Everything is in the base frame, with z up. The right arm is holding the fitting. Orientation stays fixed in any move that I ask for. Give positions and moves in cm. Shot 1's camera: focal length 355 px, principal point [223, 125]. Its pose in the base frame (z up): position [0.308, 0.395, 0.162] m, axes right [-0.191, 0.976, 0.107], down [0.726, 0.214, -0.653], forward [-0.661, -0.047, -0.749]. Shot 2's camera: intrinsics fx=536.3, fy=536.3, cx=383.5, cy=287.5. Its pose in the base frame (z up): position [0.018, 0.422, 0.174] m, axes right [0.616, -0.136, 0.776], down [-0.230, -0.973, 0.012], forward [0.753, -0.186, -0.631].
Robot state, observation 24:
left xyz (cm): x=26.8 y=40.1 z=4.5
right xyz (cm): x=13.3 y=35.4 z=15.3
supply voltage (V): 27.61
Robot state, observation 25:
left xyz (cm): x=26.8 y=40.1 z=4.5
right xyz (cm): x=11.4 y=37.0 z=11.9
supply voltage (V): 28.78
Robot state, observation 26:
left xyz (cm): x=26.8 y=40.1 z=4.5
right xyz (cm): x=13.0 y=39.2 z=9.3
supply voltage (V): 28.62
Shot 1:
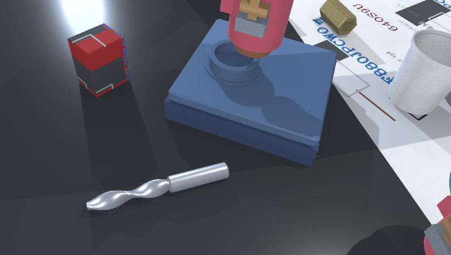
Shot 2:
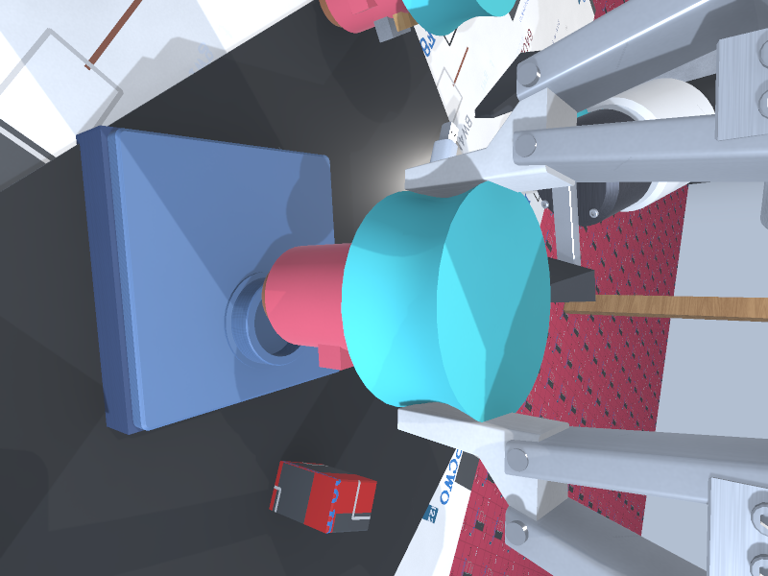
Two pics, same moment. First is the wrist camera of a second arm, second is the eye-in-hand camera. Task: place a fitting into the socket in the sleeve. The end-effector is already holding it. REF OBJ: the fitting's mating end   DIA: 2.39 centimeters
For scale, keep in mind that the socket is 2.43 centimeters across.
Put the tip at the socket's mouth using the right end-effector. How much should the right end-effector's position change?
x=0.1 y=-1.0 z=-0.7
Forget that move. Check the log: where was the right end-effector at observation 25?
x=11.4 y=37.0 z=11.9
